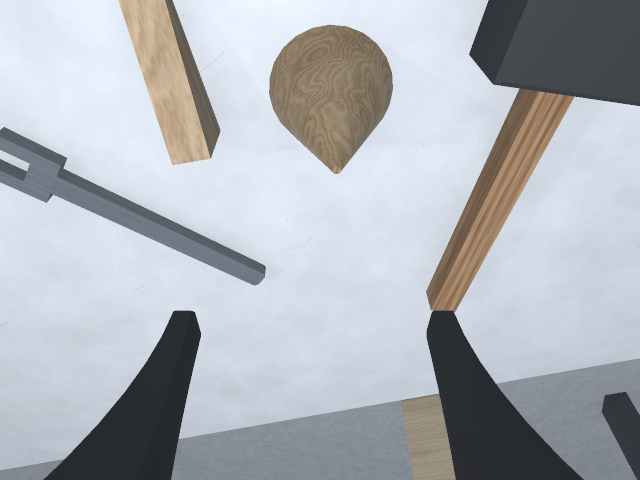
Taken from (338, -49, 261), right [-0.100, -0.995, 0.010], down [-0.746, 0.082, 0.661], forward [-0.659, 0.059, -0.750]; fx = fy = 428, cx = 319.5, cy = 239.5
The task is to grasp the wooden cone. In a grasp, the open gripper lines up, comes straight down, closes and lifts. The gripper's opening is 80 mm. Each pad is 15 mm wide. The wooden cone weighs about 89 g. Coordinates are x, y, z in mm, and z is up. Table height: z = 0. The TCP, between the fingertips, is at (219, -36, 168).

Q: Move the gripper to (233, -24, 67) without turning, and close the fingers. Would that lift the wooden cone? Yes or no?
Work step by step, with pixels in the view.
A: Open fingertips: (206, 143) and (365, 144)
Their height above the table: 67 mm
Way in: clear.
The fingers overlap it by 24 mm from their tips.
Width at the pads: 22 mm
Once gripped, the pads press on it about 20° from head-on.
Weight: about 89 g
Center of mass: (332, 108), 1 mm horizontally from the middle of where it's gripped
The pads can hold that.
Answer: Yes

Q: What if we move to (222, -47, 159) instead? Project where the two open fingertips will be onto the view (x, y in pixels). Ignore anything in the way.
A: (231, 291) and (454, 291)

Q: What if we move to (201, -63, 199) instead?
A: (276, 428) and (527, 426)

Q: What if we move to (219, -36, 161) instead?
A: (202, 305) and (424, 305)

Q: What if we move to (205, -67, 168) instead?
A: (290, 339) and (510, 339)

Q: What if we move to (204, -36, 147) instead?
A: (219, 301) and (415, 301)

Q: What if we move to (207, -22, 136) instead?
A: (189, 279) and (378, 279)

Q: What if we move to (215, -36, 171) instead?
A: (199, 333) and (429, 333)

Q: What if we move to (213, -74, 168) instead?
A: (307, 324) and (535, 323)
